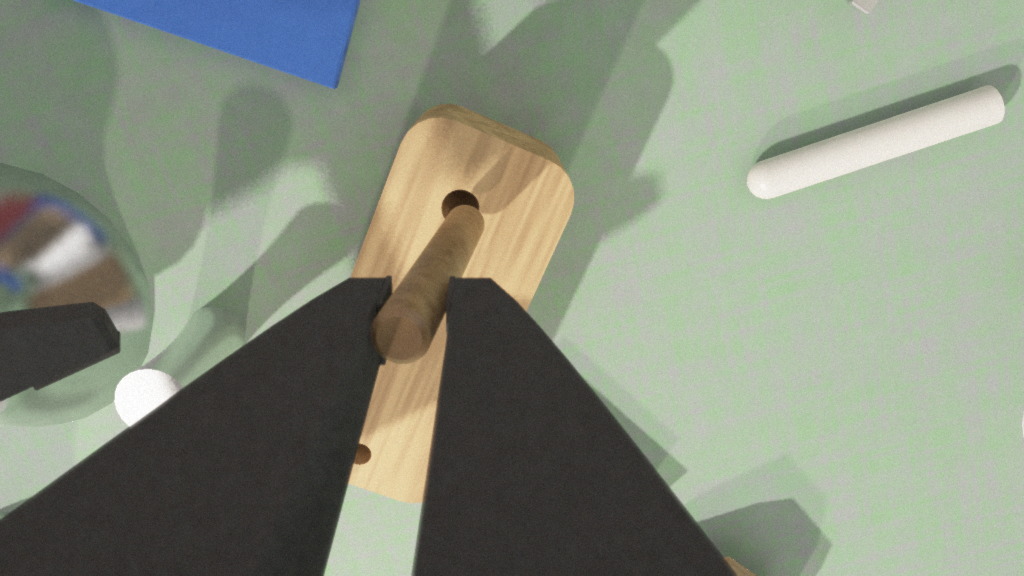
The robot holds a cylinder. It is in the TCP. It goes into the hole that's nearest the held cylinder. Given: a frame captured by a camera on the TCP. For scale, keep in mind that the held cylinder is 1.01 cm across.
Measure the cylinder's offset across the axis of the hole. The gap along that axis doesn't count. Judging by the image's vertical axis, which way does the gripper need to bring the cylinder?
Up

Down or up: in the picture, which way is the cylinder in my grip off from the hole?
down

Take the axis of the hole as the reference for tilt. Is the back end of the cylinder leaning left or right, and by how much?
Left, 6°

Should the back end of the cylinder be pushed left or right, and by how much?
Right, 6°

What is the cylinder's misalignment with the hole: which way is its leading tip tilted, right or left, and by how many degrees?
Right, 6 degrees

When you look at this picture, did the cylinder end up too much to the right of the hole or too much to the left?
right

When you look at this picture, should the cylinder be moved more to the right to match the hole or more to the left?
left
